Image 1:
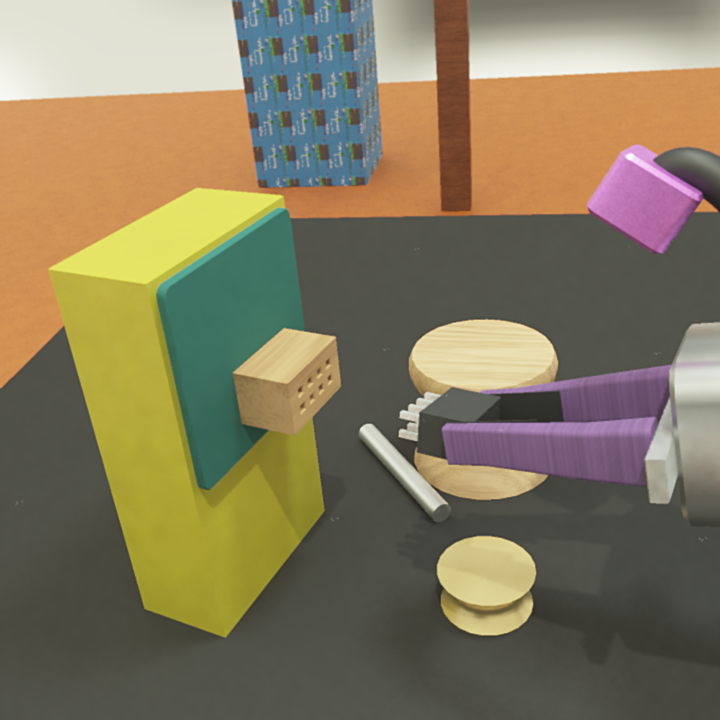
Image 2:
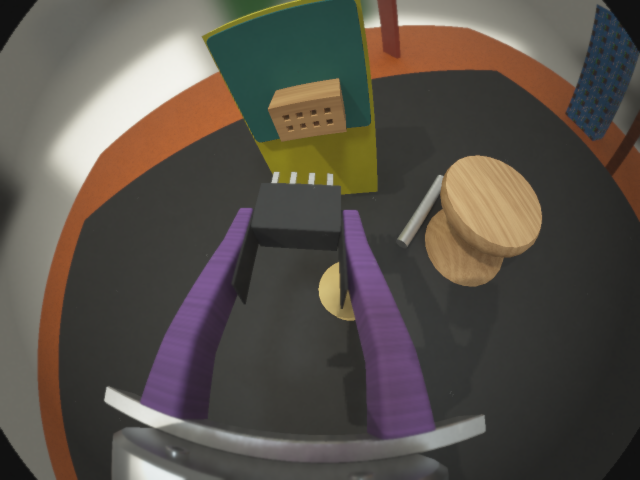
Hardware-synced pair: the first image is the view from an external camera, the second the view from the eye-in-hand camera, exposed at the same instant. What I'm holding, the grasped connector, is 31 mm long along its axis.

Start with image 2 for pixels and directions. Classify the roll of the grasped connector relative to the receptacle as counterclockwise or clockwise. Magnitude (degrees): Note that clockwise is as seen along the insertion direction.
12.9° clockwise
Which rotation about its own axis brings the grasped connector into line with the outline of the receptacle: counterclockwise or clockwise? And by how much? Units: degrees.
12.9° counterclockwise
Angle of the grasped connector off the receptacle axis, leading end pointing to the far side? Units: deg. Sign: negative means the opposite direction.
-1.1
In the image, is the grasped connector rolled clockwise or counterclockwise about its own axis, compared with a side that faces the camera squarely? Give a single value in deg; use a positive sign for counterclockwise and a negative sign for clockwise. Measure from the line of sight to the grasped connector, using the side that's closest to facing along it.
7.4
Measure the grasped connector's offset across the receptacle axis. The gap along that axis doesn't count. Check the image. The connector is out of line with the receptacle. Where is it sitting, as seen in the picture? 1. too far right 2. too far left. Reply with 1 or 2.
1
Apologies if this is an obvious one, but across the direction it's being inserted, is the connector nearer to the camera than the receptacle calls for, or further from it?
further
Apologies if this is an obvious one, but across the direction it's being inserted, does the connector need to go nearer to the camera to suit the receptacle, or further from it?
nearer
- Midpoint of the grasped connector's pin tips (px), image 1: (413, 413)
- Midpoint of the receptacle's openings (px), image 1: (315, 385)
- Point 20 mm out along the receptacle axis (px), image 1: (358, 393)
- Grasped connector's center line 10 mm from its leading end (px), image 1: (436, 418)
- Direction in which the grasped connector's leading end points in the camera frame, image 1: [-0.88, -0.18, 0.43]
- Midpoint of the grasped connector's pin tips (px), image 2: (303, 180)
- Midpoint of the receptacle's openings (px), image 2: (308, 119)
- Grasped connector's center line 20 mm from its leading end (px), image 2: (299, 216)
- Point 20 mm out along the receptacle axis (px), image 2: (305, 139)
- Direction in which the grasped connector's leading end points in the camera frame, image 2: [0.06, -0.89, 0.45]
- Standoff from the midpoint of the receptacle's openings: 44.6 mm
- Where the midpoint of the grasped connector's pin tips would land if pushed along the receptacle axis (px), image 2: (310, 126)
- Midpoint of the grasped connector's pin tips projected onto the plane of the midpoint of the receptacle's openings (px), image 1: (317, 394)
